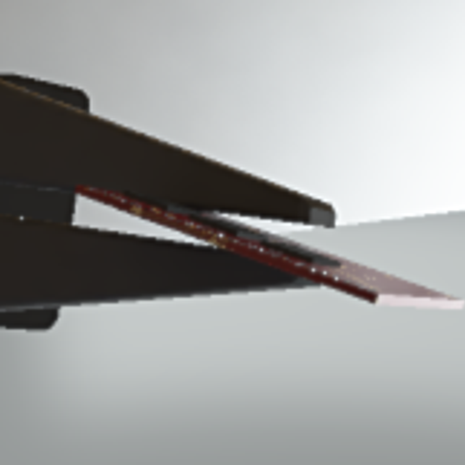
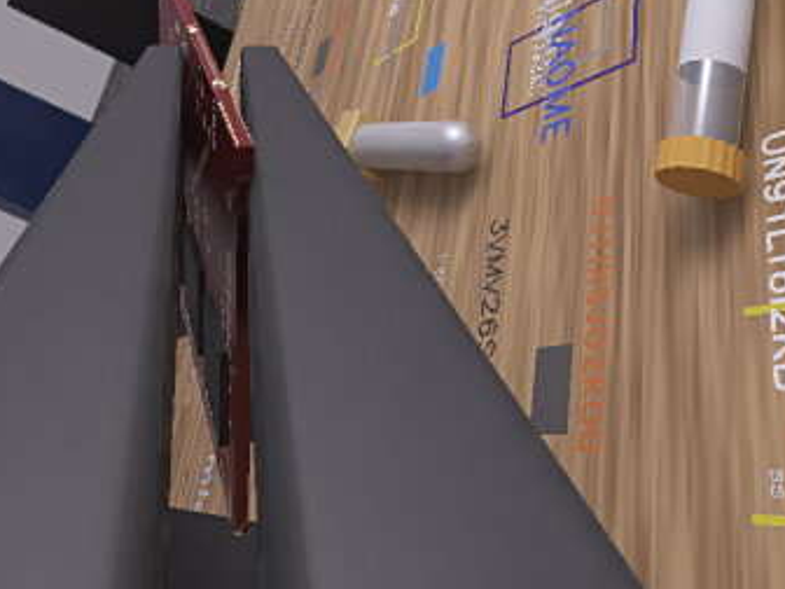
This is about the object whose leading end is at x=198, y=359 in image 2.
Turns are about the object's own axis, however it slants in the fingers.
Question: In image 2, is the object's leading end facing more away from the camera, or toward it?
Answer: away
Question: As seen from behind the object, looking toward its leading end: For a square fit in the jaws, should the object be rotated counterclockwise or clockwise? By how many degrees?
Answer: 10° clockwise
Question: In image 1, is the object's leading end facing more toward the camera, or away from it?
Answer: toward
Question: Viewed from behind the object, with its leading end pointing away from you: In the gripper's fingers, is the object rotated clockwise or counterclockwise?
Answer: counterclockwise
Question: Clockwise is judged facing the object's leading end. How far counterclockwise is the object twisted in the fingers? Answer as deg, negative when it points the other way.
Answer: -10
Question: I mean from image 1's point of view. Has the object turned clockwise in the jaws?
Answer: yes
